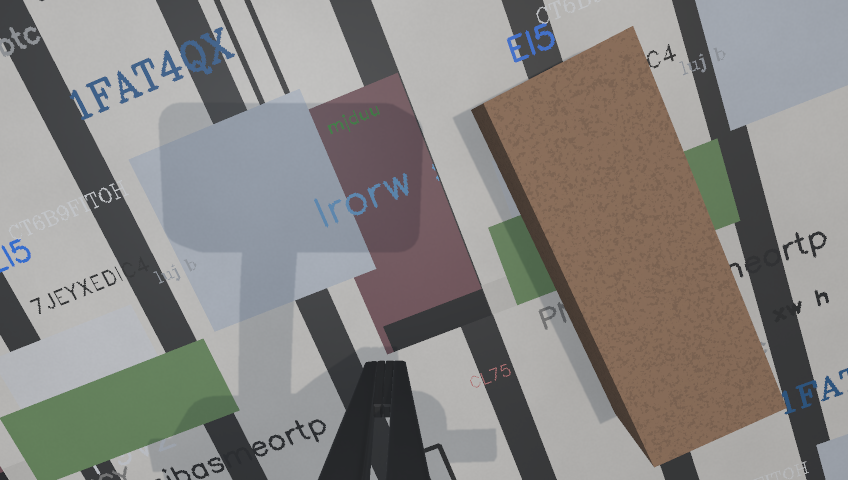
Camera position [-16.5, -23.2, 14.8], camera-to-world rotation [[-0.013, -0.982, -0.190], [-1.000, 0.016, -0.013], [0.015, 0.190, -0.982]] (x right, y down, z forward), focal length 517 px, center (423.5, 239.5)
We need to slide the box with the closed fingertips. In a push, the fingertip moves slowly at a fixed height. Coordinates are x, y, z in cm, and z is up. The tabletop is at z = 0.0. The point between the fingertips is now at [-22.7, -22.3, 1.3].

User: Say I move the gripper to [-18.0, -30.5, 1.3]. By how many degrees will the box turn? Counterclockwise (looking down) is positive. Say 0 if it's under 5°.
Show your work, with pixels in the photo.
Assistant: The push goes from [385, 365] to [691, 190].
In the photo, it goes mostly right.
The center of mass is at [622, 253].
The push's line passes above the center of mass.
Pushing right, above the center of mass, turns it clockwise.
Answer: -24

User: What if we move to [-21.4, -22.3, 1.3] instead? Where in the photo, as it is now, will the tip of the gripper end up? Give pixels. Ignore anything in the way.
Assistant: [384, 320]
